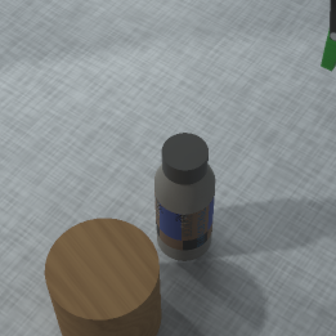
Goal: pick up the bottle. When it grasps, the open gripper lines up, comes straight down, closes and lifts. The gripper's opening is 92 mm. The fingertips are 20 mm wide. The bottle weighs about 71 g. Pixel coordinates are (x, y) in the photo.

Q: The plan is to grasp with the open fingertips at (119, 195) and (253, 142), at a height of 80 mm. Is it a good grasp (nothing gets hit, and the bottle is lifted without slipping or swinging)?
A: Yes
